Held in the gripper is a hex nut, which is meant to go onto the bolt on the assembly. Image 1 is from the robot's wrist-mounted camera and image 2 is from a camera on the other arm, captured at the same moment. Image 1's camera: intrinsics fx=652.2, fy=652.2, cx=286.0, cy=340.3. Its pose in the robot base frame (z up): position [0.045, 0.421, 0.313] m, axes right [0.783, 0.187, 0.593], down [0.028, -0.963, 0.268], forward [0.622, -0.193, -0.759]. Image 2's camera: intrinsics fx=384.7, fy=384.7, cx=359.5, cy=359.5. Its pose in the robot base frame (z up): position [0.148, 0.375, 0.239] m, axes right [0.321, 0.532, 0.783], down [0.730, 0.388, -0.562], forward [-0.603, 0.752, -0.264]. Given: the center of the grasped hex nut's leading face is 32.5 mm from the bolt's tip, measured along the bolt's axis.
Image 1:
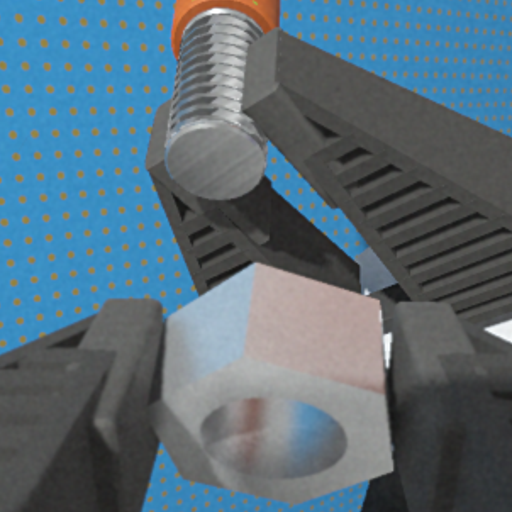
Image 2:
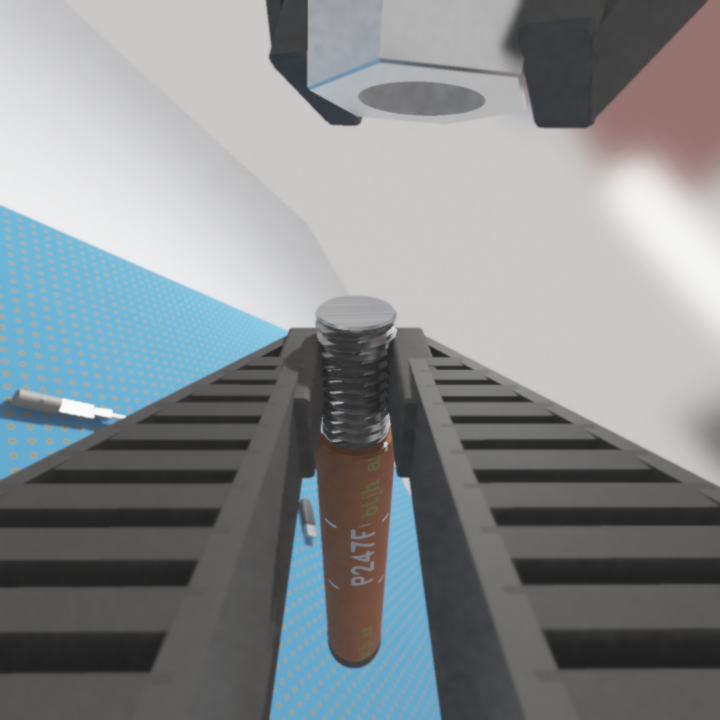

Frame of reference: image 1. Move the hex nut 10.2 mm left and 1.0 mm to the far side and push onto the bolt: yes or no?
No. Swing the hex nut's back end 4.0° right and 9.4° to the far side, pivoting on its leading end. Then make that move, and slide it straight on.
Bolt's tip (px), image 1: x=215, y=165
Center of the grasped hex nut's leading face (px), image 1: x=281, y=349
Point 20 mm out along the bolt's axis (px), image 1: x=206, y=270
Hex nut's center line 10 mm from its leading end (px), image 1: x=275, y=414
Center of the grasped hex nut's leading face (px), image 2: x=420, y=101
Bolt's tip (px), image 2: x=356, y=309
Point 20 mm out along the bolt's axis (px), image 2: x=356, y=195
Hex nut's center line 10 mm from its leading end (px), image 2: x=430, y=5
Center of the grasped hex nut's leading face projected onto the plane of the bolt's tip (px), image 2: x=403, y=323
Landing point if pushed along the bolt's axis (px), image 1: x=282, y=165
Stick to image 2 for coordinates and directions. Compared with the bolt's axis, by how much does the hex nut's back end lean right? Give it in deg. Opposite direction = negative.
2.4
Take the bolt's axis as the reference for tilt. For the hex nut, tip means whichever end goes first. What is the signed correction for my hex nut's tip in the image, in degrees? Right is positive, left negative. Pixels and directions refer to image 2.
2.4°
